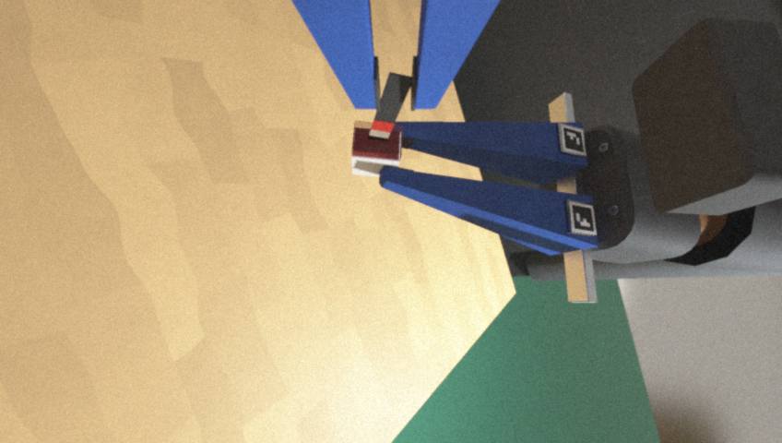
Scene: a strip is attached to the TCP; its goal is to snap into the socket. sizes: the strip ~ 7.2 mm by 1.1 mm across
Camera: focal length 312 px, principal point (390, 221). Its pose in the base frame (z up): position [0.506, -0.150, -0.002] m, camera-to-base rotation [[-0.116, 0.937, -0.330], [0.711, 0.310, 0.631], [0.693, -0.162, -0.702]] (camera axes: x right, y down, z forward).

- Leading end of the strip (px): (378, 135)
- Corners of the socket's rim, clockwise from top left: (368, 134), (387, 136), (387, 140), (368, 138)
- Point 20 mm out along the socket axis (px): (381, 108)
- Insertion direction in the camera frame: [-0.11, 0.27, 0.96]
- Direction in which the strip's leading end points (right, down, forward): [-0.24, 0.26, 0.94]
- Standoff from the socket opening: 11.7 mm
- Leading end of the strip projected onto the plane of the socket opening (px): (376, 150)

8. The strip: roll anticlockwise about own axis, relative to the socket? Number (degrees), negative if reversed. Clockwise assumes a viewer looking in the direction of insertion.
0.7

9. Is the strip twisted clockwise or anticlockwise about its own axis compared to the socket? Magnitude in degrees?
Anticlockwise, 0.7 deg

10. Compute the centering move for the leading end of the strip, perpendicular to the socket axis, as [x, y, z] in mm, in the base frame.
[-6.0, -0.5, 0.1]

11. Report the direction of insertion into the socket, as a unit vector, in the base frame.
[-0.05, 0.61, -0.79]

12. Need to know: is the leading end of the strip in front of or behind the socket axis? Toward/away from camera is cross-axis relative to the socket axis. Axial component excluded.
In front

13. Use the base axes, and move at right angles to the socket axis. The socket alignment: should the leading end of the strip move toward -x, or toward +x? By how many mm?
-x, 6.0 mm
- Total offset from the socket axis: 6.1 mm
